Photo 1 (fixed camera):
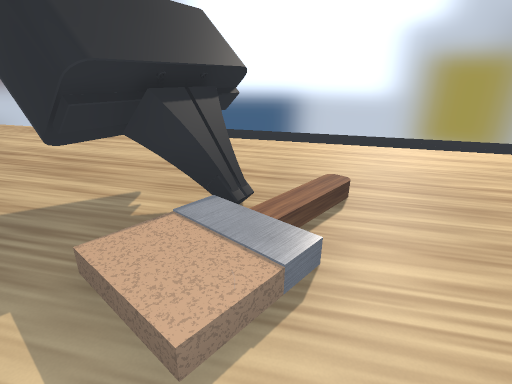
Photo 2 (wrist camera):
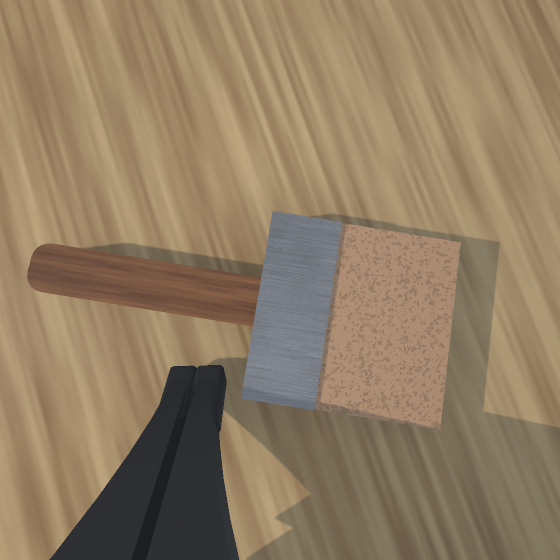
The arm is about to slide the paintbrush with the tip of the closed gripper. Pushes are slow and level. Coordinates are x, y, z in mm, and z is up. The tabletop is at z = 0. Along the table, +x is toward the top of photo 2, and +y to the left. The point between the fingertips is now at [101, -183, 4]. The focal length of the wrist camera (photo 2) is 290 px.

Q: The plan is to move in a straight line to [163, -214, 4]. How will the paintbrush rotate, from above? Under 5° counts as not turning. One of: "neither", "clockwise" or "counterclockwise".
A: clockwise

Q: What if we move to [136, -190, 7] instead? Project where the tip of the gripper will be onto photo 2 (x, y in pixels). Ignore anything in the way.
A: [217, 281]
